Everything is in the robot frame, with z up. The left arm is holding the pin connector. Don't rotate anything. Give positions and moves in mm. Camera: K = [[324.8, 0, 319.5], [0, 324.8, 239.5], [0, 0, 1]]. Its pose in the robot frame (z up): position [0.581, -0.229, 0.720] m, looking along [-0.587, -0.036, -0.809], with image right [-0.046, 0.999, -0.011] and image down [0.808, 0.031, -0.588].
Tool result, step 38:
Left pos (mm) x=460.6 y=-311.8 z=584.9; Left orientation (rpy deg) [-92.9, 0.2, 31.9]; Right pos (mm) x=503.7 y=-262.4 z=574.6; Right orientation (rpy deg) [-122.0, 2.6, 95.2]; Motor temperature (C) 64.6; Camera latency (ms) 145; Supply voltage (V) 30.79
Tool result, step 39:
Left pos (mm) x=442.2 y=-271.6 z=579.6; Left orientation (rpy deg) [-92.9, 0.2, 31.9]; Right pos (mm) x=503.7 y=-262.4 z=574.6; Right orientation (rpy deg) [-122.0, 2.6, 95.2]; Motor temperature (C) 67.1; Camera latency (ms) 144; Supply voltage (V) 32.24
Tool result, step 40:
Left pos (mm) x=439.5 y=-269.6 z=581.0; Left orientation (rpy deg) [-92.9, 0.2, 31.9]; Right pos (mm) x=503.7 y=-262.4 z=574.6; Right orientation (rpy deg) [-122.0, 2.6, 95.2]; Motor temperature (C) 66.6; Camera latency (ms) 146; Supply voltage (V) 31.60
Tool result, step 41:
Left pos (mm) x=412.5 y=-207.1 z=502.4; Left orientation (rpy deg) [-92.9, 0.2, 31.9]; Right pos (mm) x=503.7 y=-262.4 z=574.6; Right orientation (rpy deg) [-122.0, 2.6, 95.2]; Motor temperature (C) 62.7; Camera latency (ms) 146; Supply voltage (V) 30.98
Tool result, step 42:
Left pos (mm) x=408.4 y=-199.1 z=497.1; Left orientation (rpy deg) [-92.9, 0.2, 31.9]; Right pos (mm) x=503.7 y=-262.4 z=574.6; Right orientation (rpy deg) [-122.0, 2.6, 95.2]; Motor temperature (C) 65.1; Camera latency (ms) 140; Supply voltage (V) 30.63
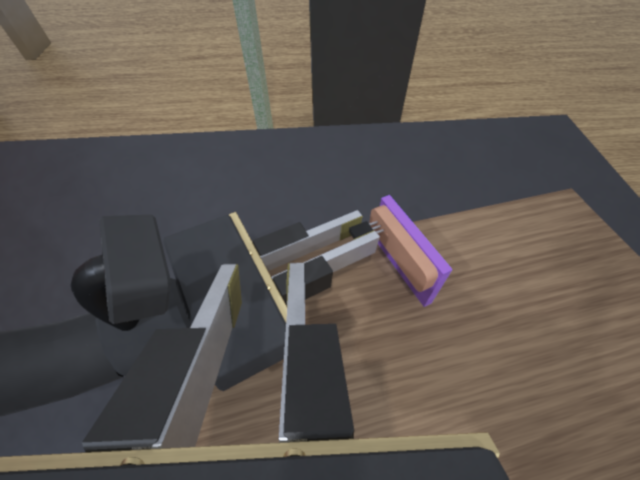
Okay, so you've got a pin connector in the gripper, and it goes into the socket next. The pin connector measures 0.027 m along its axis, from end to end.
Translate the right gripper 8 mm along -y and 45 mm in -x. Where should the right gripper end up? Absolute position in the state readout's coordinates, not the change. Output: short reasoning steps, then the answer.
Now at x=503.7 y=-262.4 z=574.6
Move by x=-45.0 y=-8.0 z=0.0
x: 503.7 - 45.0 = 458.7
y: -262.4 - 8.0 = -270.4
z: 574.6 + 0.0 = 574.6
Final answer: x=458.7 y=-270.4 z=574.6
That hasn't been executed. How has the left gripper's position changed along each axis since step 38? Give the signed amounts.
x=-52.2 y=112.7 z=-87.8
